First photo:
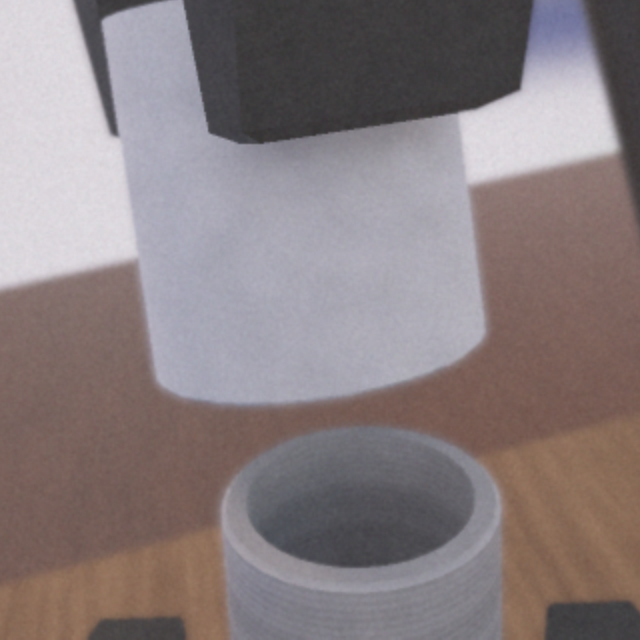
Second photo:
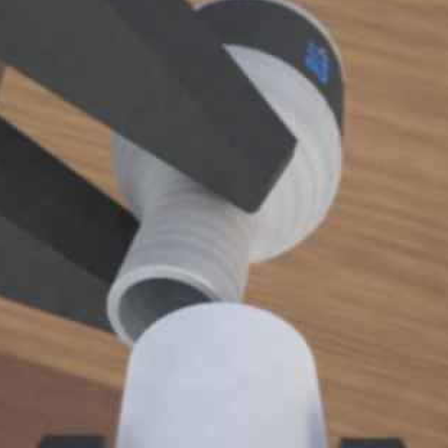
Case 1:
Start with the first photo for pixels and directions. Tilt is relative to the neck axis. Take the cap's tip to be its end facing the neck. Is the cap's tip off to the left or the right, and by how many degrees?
The right, 5.1°

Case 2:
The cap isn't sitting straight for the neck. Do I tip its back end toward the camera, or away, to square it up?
Toward

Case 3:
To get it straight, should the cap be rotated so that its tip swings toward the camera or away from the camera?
Away from the camera

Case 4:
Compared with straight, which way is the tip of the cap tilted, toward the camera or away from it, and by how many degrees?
Toward the camera, 8.8°

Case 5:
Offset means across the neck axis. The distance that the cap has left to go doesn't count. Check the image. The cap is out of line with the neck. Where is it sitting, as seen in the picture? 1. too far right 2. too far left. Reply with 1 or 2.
2

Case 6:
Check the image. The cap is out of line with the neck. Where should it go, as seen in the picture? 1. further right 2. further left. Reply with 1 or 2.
1

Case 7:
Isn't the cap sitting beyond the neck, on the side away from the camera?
Yes
